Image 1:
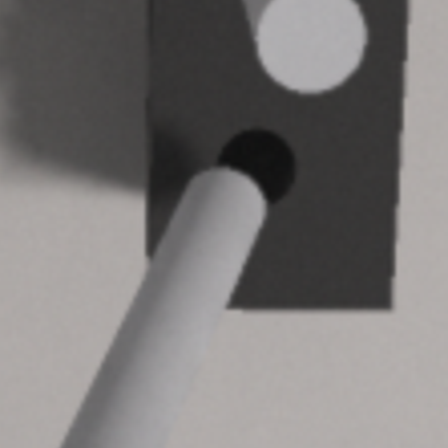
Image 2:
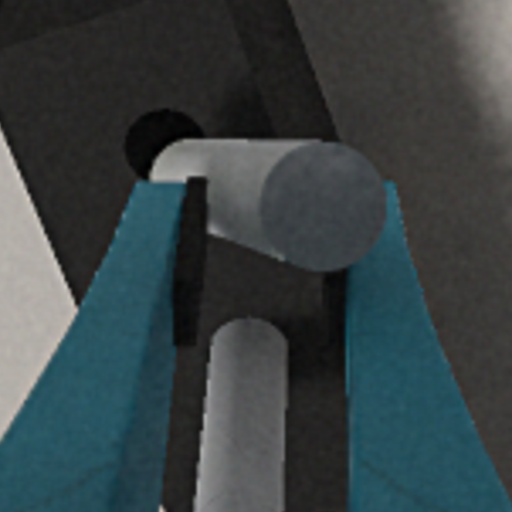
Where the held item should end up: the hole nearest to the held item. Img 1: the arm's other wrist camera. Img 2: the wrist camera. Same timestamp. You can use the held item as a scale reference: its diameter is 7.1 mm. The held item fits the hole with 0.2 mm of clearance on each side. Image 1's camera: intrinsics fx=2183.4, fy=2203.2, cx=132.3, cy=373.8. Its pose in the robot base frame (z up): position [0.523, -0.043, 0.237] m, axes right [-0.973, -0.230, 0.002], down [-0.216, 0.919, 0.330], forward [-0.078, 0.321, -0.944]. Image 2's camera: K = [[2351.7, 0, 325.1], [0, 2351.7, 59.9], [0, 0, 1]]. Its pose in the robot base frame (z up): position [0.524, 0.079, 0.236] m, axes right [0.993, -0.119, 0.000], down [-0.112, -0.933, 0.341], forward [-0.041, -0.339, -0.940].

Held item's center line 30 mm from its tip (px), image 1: (131, 408)
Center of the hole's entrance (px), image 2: (165, 147)
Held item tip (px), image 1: (224, 204)
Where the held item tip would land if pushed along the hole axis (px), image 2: (199, 131)
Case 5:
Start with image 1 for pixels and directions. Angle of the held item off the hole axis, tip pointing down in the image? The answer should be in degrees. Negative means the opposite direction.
-17
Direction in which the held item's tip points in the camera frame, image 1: [0.27, -0.58, 0.77]
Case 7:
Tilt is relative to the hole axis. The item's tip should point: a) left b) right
a
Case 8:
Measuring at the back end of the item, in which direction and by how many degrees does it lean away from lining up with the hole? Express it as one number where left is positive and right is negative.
+16°
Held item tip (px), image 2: (192, 180)
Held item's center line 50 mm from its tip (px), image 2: (272, 196)
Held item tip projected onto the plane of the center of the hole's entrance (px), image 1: (219, 172)
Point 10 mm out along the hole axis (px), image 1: (262, 196)
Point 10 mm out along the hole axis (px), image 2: (158, 191)
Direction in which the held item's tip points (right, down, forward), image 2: [-0.16, 0.03, 0.99]
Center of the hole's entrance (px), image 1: (256, 168)
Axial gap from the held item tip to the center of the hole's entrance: 11.2 mm
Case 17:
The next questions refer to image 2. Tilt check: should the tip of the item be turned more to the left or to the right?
right
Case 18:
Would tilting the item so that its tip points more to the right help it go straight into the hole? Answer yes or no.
yes
